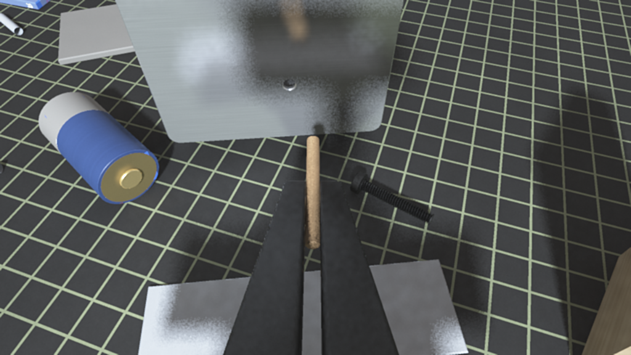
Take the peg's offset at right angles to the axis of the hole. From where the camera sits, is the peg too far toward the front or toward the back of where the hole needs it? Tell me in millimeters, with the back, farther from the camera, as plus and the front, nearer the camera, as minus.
+0.7 mm
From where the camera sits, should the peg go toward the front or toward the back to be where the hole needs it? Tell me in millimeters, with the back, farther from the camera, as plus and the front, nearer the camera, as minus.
-0.7 mm
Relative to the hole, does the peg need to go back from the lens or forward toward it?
Forward toward the lens, 0.7 mm.
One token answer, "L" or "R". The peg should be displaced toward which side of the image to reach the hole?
L
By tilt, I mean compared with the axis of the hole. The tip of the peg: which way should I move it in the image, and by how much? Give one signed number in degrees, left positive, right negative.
5°
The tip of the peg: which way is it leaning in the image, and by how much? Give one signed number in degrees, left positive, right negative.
-5°
